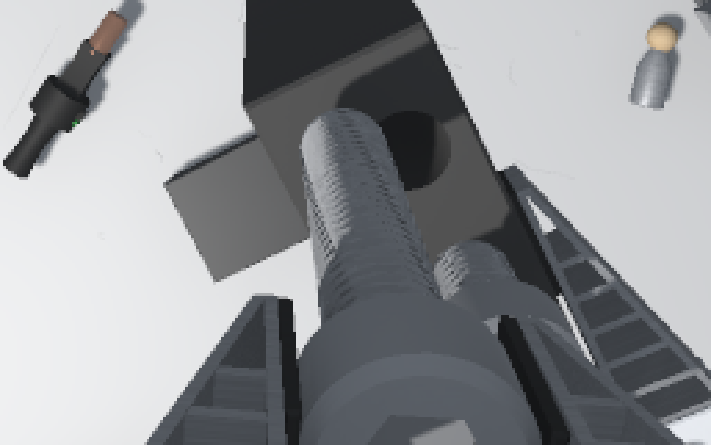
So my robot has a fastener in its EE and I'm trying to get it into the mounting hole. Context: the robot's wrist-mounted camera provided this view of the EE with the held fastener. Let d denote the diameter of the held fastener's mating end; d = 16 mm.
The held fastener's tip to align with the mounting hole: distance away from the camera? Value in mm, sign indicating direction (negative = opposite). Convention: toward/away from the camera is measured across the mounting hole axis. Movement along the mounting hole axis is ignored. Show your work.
Tip at [342, 147], mounting hole at [408, 150]
Gap along the axis ≈ 9.9 mm
Pushed straight in, it lands at [338, 129]
Its miss has a component of 39.1 px closer to the camera
Scale that way ≈ 4.92 px/mm
Offset = 39.1 / 4.92 = 7.9 mm
Answer: +7.9
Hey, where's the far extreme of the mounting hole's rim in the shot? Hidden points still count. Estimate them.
[419, 188]
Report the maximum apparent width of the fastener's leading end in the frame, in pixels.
79 px
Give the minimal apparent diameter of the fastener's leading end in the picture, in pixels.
74 px
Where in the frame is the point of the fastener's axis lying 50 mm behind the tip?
[370, 264]
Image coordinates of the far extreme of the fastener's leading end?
[353, 182]
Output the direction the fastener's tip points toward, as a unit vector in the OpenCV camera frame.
[0.05, -0.27, 0.96]
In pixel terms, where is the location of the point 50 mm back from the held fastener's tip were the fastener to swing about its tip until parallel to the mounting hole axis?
[368, 268]
